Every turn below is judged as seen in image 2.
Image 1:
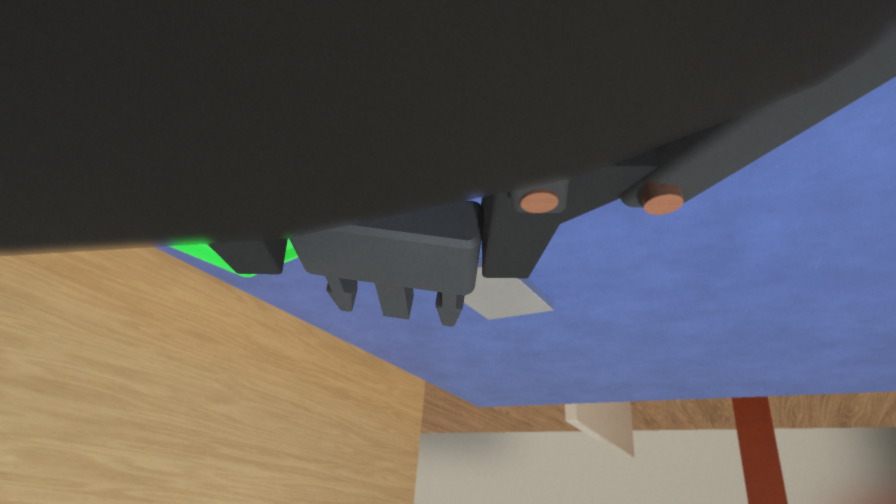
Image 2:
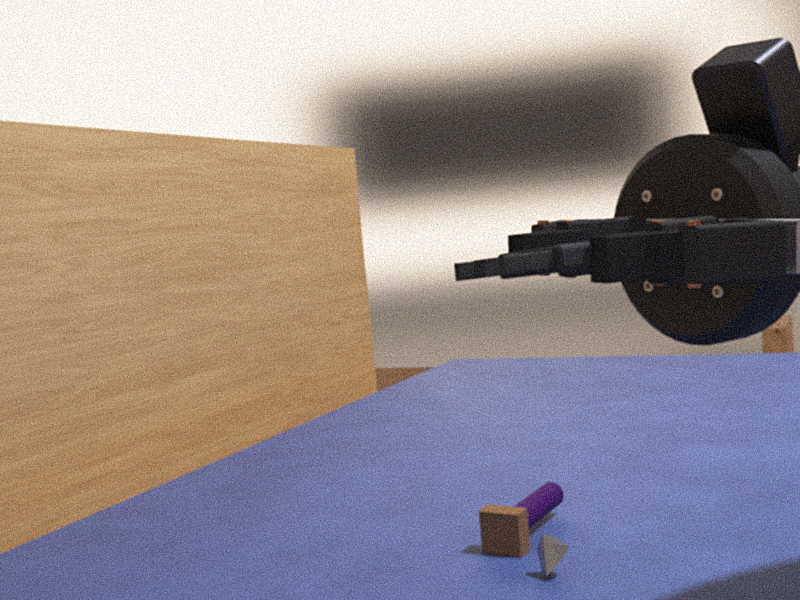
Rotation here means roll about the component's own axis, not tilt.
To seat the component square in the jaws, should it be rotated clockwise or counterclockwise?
Clockwise

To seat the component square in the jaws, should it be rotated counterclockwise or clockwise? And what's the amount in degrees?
Clockwise, 8°

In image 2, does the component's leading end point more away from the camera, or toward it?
Toward
